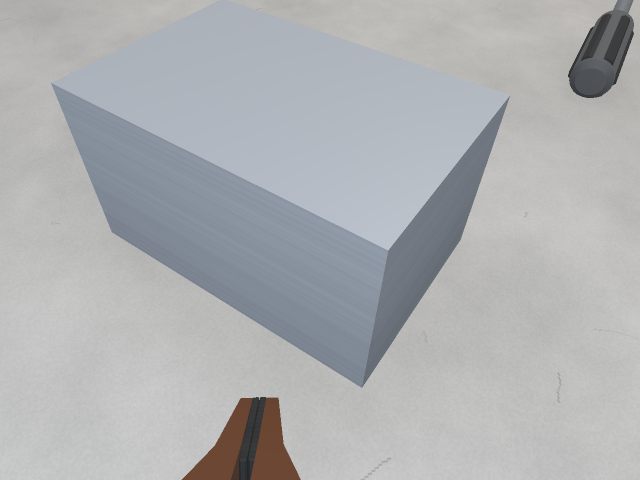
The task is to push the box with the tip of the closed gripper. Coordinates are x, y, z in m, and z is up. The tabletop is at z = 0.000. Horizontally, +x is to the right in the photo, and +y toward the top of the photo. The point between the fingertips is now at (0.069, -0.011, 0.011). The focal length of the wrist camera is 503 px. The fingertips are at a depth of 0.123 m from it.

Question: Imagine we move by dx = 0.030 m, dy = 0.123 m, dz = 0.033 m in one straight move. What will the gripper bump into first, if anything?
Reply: The box
